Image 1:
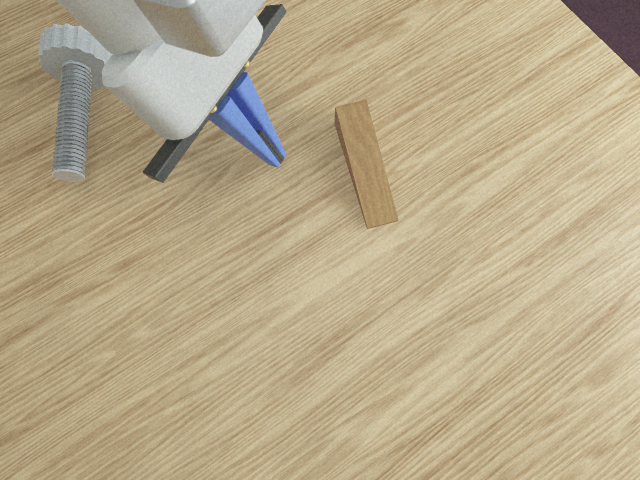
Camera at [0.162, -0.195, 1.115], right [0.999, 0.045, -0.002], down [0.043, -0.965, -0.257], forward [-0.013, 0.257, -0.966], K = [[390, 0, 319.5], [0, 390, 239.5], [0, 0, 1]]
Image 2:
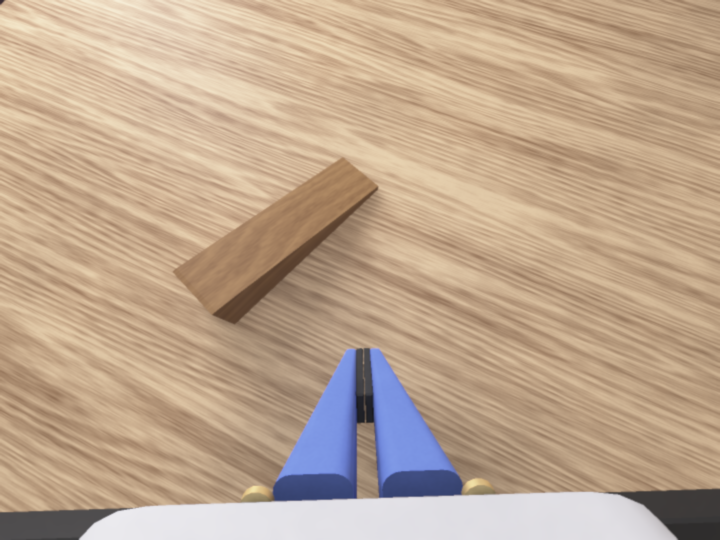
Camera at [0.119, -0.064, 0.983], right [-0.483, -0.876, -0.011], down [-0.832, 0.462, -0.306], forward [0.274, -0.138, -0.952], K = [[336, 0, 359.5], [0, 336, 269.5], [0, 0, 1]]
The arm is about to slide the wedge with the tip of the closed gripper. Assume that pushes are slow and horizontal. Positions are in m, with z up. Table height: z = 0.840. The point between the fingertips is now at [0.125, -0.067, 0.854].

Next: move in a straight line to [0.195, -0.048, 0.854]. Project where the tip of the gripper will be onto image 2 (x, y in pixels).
[243, 231]

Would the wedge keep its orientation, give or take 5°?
No.
